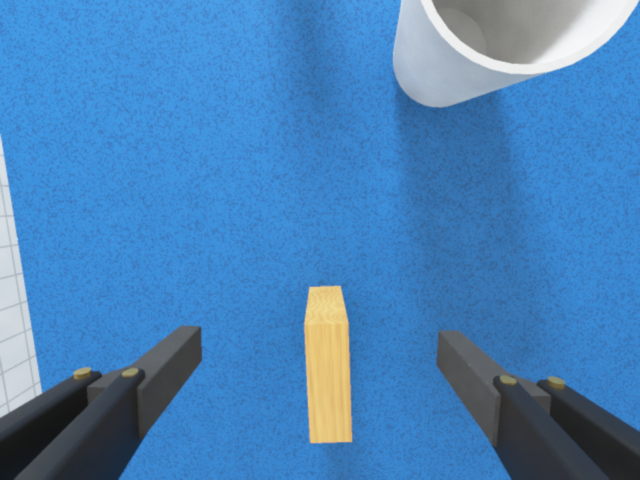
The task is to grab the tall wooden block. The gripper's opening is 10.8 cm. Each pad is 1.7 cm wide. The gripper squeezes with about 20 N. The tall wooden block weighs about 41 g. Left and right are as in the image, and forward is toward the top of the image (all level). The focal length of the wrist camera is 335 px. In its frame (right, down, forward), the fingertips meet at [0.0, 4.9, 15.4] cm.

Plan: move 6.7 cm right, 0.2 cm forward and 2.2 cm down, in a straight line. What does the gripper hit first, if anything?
The tall wooden block

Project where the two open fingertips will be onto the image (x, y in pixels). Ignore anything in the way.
[343, 321] and [550, 325]

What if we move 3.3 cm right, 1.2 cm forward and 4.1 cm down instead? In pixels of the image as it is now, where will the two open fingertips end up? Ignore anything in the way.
[282, 294] and [470, 297]

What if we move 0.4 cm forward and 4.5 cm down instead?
[228, 305] and [411, 308]

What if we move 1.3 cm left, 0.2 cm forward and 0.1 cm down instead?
[173, 338] and [407, 343]

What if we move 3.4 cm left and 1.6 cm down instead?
[147, 329] and [359, 334]

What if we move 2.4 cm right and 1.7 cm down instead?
[260, 329] and [473, 333]

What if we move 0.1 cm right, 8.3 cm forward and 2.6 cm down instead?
[214, 164] and [428, 168]

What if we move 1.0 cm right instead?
[224, 343] and [459, 348]

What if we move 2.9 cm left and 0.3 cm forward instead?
[137, 337] and [373, 341]
